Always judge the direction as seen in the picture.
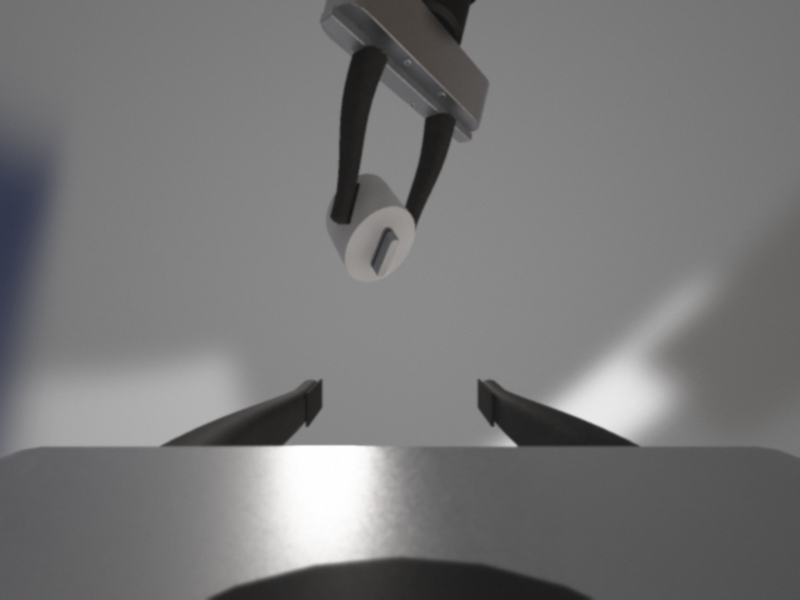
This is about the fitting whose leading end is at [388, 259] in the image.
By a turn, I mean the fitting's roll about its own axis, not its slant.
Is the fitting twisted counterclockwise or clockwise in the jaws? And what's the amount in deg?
19 degrees counterclockwise
